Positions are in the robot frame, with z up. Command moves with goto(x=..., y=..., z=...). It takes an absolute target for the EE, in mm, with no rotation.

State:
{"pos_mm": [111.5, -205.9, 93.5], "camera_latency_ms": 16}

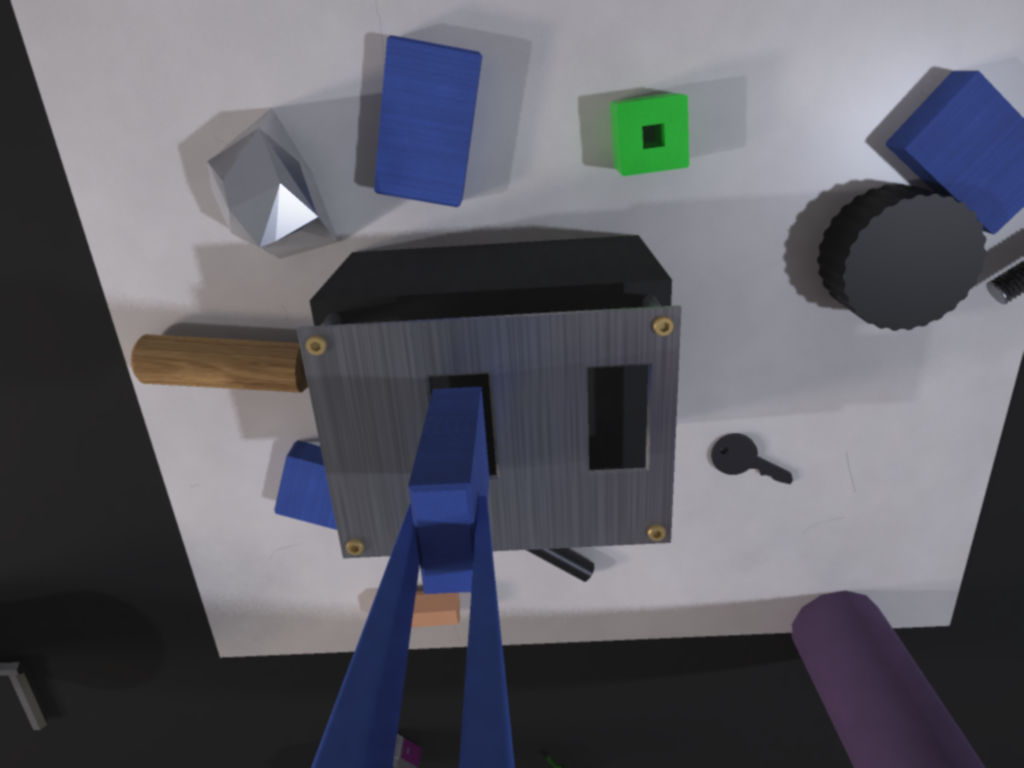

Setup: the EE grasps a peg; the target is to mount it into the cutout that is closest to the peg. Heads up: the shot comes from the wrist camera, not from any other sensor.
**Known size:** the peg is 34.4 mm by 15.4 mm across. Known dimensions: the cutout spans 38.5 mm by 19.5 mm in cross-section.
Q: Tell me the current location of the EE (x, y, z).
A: [111.5, -205.9, 93.5]
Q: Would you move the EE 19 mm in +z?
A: goto(x=111.5, y=-205.9, z=112.5)
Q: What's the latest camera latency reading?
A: 16 ms
